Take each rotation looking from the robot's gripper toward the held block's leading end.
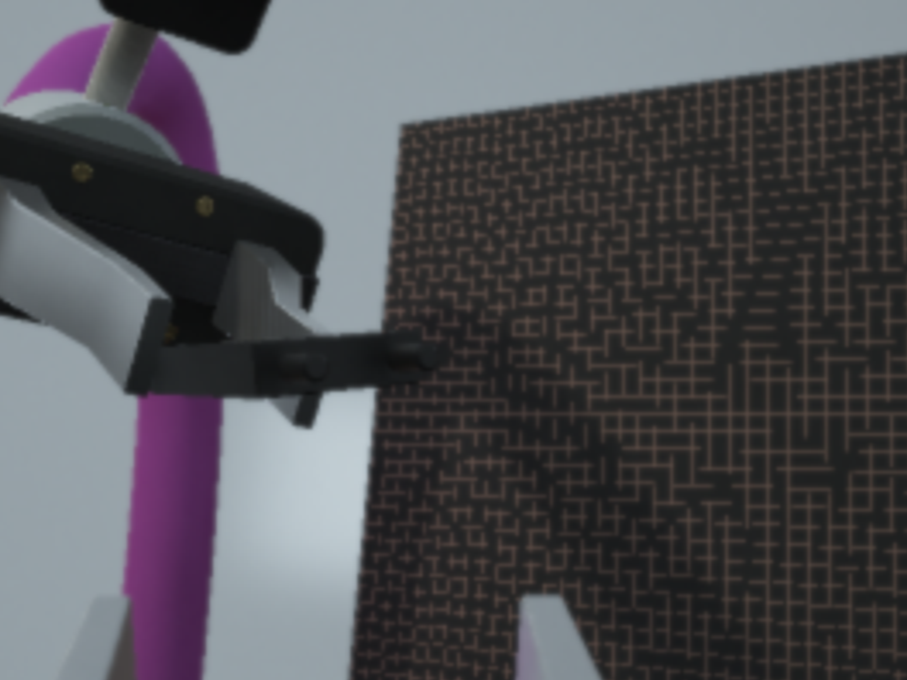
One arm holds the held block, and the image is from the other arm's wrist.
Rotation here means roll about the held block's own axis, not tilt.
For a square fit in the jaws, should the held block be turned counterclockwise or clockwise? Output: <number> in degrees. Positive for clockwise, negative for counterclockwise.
-15.9
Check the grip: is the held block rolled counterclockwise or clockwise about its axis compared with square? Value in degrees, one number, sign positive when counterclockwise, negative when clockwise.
-15.9
